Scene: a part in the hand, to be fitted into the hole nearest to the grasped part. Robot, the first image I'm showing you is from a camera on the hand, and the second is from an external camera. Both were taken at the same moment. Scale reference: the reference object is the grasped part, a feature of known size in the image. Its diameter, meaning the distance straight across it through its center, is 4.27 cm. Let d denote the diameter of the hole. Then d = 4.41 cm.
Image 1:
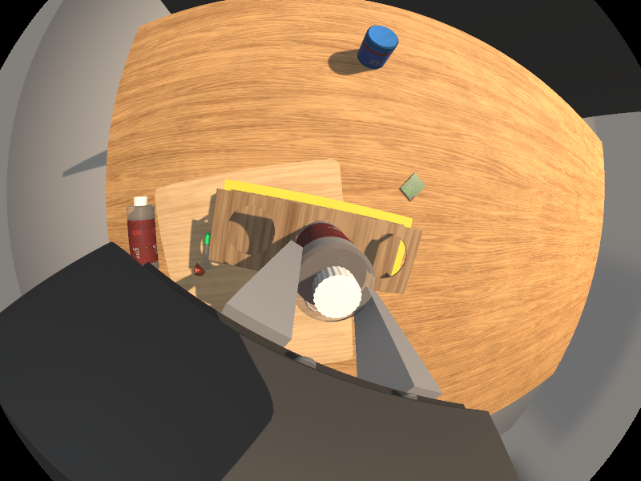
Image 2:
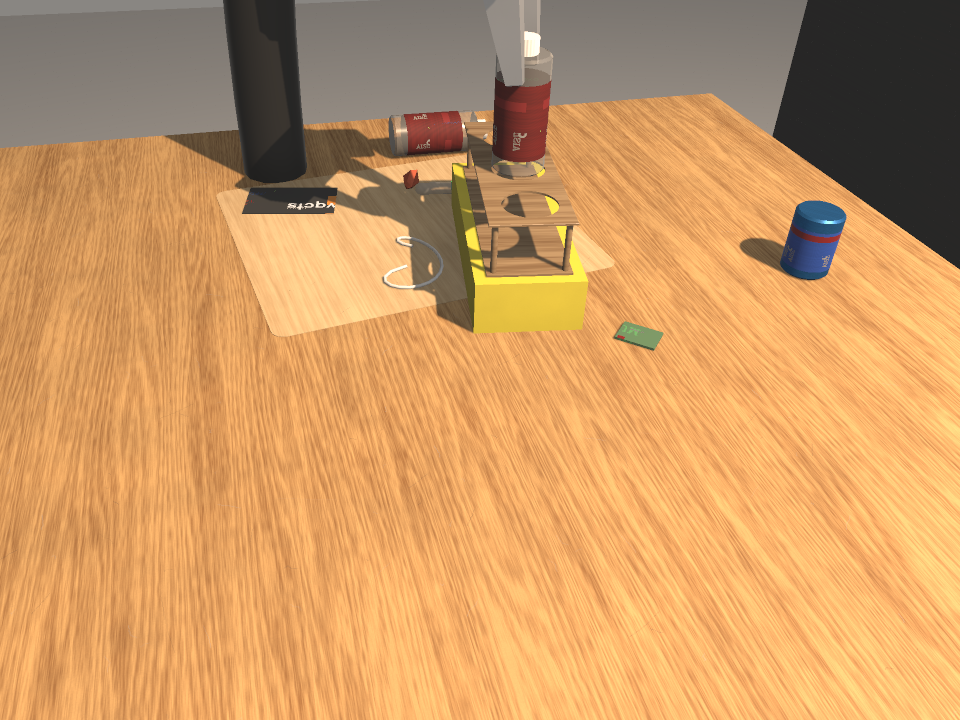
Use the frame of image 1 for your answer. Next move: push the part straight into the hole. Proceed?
Yes. It's lined up and straight, so push it straight in.
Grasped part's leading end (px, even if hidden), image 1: (320, 245)
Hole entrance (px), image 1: (320, 244)
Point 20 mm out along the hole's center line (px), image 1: (322, 249)
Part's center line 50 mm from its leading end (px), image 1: (325, 261)
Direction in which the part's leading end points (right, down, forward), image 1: [-0.08, -0.19, 0.98]
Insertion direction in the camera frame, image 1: [-0.08, -0.19, 0.98]
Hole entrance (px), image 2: (518, 168)
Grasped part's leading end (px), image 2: (517, 167)
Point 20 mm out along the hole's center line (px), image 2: (519, 145)
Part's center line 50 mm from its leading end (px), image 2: (521, 107)
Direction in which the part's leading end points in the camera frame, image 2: [-0.03, 0.79, 0.61]
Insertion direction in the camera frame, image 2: [-0.03, 0.79, 0.61]
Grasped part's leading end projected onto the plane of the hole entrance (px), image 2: (517, 168)
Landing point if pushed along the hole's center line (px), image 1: (320, 244)
